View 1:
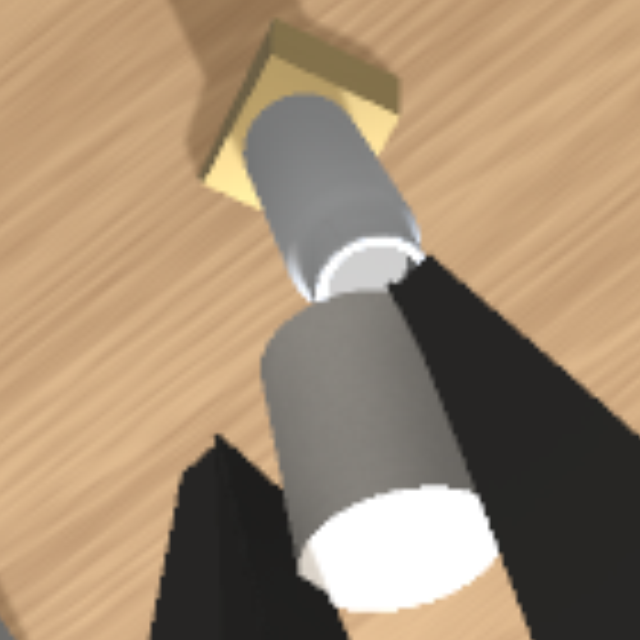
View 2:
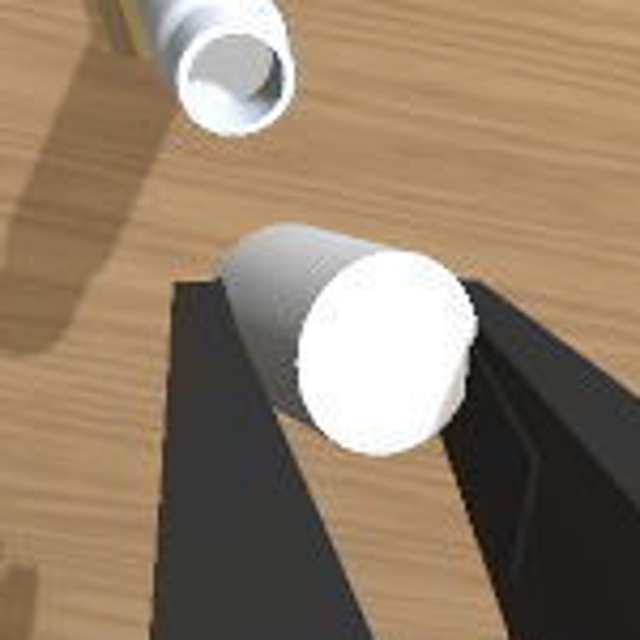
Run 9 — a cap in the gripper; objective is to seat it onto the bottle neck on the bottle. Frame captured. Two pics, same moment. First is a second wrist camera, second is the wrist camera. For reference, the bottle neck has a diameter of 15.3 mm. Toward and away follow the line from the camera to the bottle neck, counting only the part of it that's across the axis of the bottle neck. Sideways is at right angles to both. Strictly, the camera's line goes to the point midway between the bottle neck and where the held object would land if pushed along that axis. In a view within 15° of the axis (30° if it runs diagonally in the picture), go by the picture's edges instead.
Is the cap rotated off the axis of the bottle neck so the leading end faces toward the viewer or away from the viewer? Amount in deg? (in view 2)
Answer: away, 10°
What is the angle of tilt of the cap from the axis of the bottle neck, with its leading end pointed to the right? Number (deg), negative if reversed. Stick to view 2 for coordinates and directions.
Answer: -19
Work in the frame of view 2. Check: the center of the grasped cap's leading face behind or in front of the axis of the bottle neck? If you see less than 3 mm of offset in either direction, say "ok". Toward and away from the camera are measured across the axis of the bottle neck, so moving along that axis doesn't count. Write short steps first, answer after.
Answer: View 2: leading end at (284, 311), bottle neck at (236, 80)
View 1: leading end at (354, 355), bottle neck at (375, 291)
Let g be the gap along the axis, d the offset away from view 2's camera, and s the offset to the right in view 2
s ≈ -5.0 mm
In view 2 it looks 24.8 mm out along the axis: 0.35 g + 0.94 d + 0.04 s = 24.8
In view 1 it looks 4.6 mm out along the axis: 0.46 g - 0.68 d + 0.58 s = 4.6
Solving: g = 35.9 mm, d = 13.2 mm
Answer: behind
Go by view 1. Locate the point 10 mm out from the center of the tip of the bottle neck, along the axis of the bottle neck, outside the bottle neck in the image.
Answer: (393, 326)
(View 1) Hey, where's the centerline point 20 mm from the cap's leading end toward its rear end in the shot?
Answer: (393, 514)
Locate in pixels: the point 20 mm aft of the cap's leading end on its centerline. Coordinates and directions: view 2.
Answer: (369, 345)
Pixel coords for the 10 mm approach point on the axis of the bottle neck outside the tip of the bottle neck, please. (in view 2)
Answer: (248, 107)
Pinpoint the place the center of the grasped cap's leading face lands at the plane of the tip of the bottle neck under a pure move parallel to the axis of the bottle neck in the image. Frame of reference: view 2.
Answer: (237, 184)
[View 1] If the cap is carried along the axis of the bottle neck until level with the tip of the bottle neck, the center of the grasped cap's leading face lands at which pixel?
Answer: (294, 222)
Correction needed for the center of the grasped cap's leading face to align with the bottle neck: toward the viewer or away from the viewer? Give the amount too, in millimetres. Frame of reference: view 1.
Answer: away, 13.2 mm
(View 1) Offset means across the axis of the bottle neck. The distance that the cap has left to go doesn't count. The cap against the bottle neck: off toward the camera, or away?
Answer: toward the camera
